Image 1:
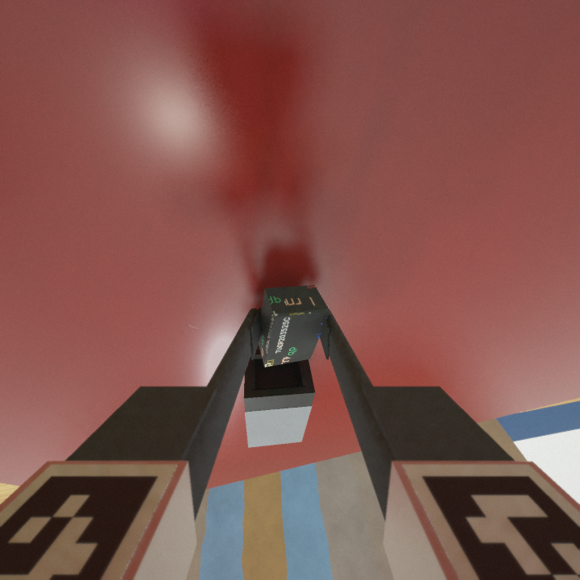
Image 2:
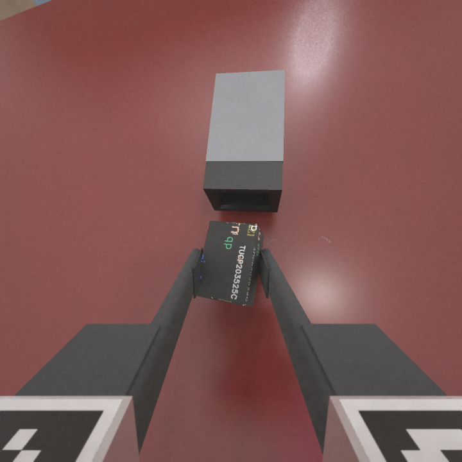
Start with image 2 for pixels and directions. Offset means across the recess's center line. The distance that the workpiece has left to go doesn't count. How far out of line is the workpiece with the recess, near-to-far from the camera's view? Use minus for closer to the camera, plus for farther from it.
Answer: +3.4 mm
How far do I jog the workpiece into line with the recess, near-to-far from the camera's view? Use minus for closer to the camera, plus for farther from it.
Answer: -3.4 mm
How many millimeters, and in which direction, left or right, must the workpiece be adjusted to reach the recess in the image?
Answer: 1.7 mm, right
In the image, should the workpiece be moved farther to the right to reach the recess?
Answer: Yes
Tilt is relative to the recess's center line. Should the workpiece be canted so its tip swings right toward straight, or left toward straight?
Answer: Left
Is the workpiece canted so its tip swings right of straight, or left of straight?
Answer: Right
